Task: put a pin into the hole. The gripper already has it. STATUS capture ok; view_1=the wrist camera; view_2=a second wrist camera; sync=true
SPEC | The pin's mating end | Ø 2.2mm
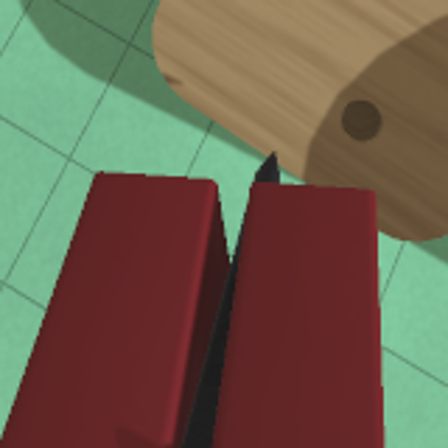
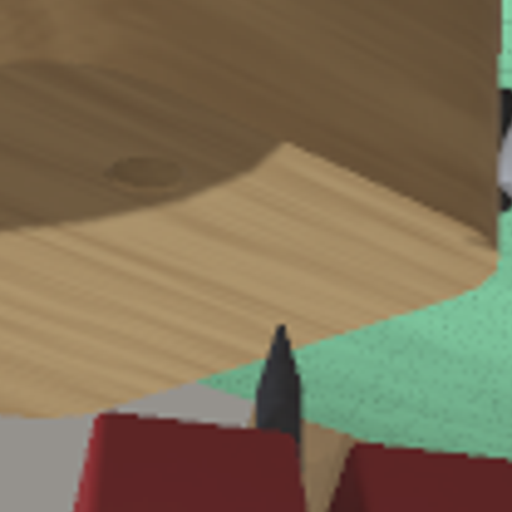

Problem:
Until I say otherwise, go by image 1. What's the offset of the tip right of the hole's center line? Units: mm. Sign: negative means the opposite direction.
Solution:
-6.9
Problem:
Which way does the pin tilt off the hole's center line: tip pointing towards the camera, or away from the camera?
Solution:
Towards
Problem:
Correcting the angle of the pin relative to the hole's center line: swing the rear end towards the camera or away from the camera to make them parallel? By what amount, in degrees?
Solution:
4° towards
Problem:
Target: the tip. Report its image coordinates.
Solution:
(273, 153)
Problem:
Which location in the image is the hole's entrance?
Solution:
(361, 122)
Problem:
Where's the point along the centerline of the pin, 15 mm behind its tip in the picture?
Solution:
(239, 291)
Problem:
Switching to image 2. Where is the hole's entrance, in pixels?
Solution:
(147, 175)
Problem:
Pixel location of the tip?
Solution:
(281, 325)
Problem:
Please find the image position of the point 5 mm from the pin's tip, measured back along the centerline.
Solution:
(279, 424)
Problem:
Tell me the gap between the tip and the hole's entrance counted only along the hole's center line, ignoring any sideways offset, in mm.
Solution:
6.5
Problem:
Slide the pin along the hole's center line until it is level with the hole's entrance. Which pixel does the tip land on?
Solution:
(286, 199)
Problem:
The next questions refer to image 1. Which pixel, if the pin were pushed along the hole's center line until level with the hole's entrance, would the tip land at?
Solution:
(285, 111)
